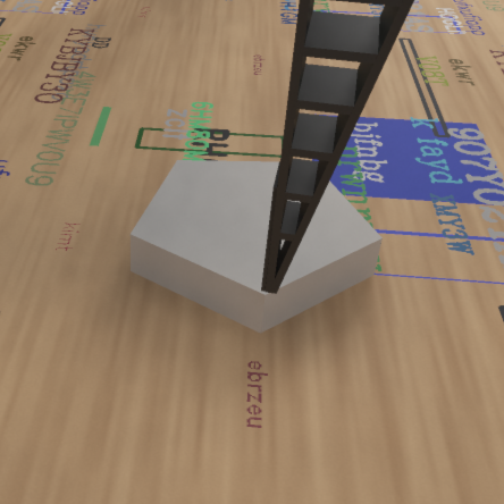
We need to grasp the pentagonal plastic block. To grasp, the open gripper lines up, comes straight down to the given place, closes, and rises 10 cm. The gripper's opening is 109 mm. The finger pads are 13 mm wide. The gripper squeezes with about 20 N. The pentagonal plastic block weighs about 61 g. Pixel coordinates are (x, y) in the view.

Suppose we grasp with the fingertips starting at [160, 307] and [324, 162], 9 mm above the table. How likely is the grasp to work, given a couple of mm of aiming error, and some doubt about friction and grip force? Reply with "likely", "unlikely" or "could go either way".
likely
